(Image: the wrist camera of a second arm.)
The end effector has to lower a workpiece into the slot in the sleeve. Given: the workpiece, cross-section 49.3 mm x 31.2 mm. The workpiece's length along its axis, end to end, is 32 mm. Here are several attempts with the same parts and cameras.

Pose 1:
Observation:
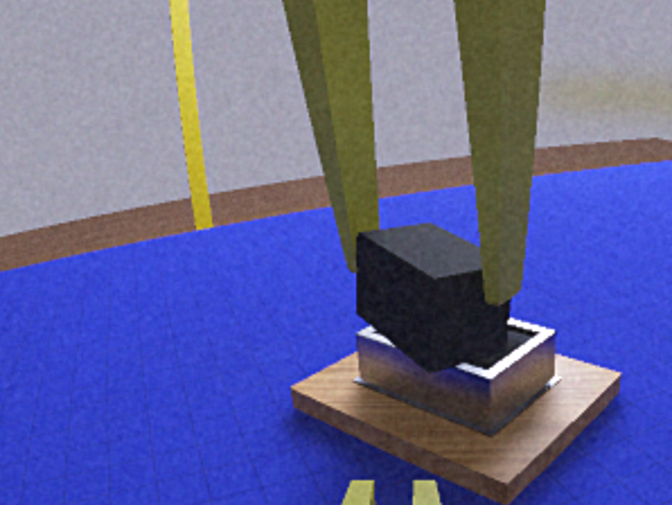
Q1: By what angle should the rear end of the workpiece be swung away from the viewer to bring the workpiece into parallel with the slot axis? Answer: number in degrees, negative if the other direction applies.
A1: 1

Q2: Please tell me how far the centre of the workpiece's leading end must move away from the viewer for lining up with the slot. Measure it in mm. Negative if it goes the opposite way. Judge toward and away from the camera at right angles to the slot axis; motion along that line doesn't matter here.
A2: 14.0

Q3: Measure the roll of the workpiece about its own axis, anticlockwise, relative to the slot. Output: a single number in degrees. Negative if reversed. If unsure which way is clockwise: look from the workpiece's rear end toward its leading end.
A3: -18

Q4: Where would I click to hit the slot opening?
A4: (455, 332)

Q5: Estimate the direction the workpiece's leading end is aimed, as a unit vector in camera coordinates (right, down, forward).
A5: [-0.05, 0.91, 0.41]

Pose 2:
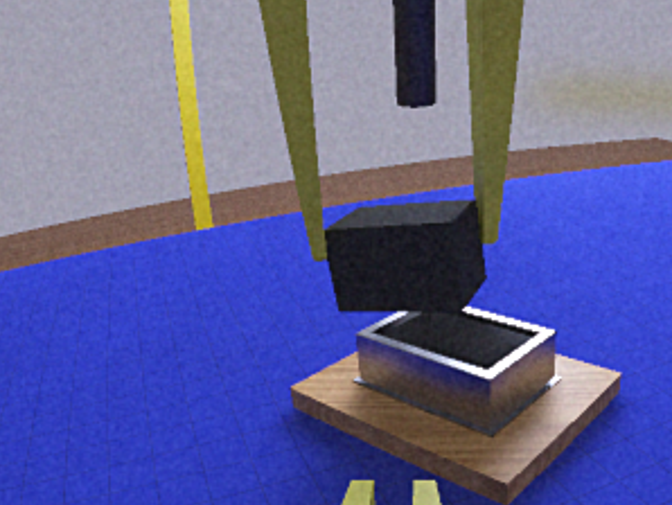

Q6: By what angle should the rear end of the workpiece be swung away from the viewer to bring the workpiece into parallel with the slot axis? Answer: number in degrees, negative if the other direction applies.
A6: -1

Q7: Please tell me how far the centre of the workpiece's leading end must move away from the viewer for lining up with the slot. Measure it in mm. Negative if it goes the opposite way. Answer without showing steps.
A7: -7.2

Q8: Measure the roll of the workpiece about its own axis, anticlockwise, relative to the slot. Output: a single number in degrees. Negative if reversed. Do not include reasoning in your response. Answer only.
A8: 19

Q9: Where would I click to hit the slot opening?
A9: (455, 332)

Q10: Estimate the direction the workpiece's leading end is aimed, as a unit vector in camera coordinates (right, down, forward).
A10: [0.15, 0.91, 0.37]

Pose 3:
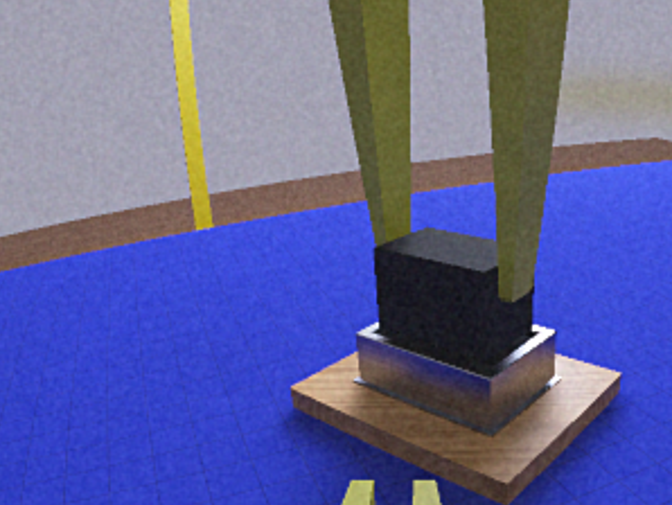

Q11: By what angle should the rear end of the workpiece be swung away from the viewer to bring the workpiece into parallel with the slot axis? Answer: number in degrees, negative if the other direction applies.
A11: 0

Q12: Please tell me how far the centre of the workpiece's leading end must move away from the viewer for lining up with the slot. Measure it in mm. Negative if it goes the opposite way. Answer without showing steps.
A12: 0.0

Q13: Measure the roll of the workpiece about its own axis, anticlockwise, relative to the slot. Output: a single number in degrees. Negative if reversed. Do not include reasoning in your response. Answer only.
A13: 0

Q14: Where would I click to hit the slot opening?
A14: (455, 332)

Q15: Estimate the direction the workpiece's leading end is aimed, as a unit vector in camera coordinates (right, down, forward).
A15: [0.04, 0.92, 0.40]

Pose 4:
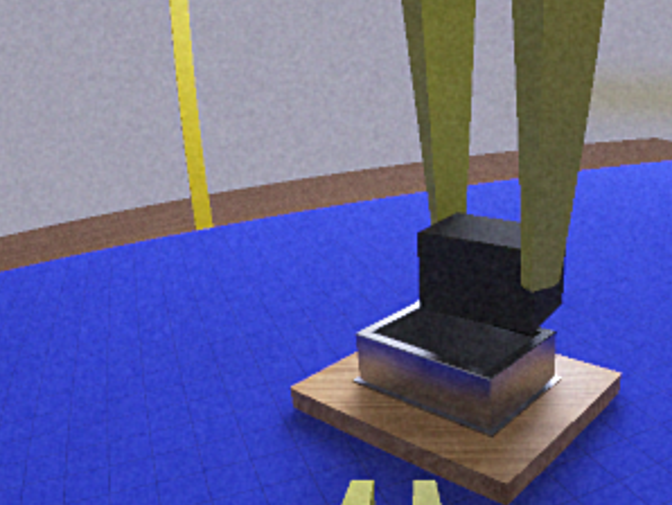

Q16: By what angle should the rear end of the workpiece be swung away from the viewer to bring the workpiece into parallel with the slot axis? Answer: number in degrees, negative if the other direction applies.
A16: 1

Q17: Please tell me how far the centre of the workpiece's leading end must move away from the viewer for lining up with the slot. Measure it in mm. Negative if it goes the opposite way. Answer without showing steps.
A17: -20.1

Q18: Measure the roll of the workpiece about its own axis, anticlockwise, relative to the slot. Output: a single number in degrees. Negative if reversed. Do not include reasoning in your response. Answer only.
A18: 8

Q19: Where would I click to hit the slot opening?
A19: (455, 332)

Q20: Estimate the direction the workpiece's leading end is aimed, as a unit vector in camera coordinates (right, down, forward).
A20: [0.02, 0.91, 0.41]

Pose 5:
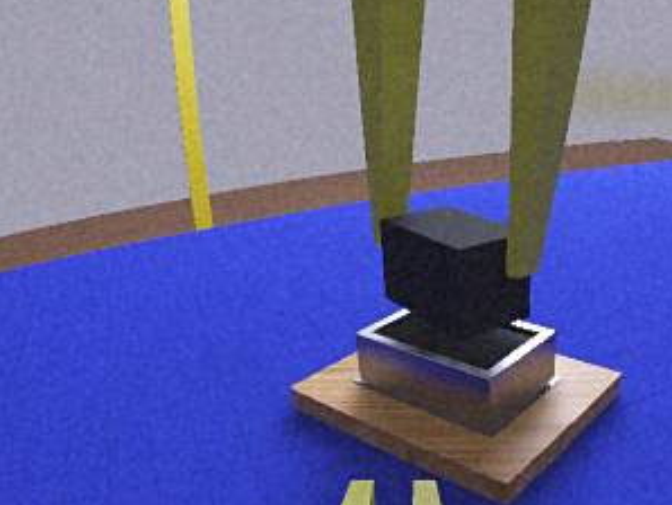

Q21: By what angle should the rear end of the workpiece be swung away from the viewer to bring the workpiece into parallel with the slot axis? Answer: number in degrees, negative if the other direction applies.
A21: 0

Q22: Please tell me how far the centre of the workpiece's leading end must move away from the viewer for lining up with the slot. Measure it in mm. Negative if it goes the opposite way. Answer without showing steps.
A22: -2.5

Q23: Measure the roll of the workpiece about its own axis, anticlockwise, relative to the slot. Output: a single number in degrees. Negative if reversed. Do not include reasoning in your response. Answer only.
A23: -17

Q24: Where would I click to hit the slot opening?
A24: (455, 332)

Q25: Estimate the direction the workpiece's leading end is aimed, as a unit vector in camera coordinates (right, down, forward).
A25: [0.04, 0.92, 0.40]

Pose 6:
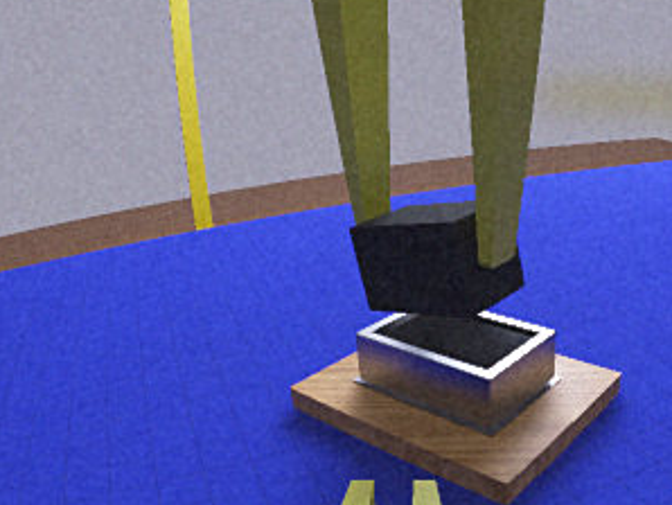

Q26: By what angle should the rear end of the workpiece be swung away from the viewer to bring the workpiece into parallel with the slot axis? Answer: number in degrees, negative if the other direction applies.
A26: -5

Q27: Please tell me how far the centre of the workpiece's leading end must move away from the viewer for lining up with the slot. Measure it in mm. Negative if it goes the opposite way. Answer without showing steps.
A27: 4.3

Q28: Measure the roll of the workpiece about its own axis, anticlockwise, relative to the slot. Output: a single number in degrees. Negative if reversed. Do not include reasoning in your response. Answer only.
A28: -2

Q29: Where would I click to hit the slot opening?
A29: (455, 332)

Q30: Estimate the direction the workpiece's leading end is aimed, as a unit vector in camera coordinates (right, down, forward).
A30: [0.21, 0.93, 0.30]

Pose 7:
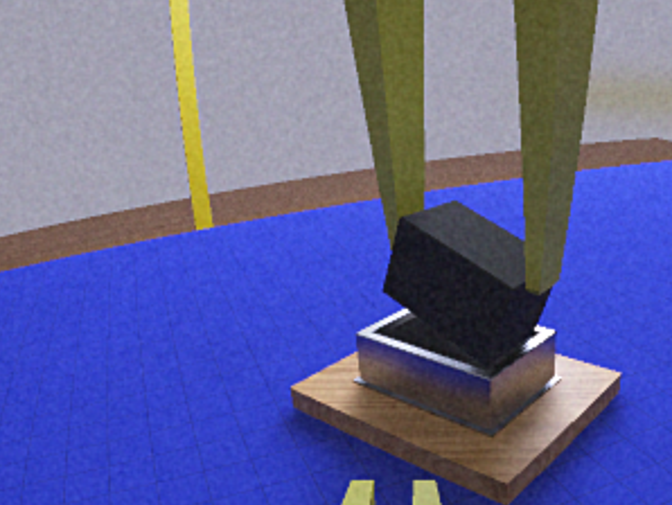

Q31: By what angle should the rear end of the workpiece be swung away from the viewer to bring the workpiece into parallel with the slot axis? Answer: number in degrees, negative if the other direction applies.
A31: 12

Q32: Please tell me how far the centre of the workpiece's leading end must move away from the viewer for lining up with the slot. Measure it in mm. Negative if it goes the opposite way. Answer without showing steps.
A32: 2.3

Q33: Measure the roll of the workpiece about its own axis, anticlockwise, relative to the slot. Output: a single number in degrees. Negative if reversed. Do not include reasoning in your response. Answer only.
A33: -1

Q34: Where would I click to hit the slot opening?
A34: (455, 332)

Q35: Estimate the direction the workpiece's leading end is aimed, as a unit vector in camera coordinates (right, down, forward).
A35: [-0.23, 0.79, 0.57]
